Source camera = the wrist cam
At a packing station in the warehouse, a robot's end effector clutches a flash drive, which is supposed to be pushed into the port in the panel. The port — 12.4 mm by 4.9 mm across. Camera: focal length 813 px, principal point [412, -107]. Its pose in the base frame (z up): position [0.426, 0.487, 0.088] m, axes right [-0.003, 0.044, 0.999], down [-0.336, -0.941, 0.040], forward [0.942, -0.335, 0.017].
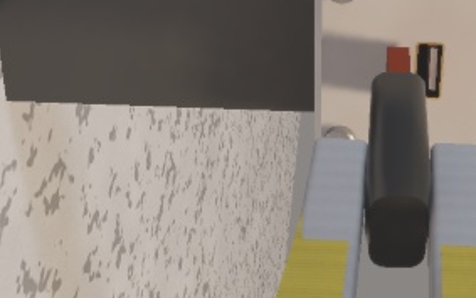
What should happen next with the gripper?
Swing the flash drive's back end 2° farther from the camera, pivoting on its tip. Move the flash drive 6 mm right. Then push it straight in.
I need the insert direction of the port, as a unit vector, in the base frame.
[1.00, 0.00, 0.00]
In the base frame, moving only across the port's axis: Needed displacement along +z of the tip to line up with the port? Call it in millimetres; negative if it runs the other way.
6
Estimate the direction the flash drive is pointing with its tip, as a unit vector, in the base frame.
[1.00, -0.04, -0.02]
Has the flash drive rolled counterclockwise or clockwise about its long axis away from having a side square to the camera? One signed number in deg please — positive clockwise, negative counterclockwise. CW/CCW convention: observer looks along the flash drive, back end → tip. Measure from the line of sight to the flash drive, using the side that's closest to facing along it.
2
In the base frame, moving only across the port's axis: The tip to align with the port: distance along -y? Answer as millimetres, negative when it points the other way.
0
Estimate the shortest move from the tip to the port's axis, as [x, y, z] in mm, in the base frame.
[0.0, -0.1, 6.3]
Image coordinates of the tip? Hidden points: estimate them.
[397, 73]
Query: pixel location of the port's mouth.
[428, 71]
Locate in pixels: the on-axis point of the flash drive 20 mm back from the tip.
[397, 130]
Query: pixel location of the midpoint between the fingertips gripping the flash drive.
[398, 166]
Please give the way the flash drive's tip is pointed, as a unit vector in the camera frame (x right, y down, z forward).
[-0.02, -0.30, 0.95]
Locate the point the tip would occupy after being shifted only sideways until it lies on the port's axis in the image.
[428, 74]
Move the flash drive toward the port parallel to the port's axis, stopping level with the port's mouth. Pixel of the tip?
[397, 69]
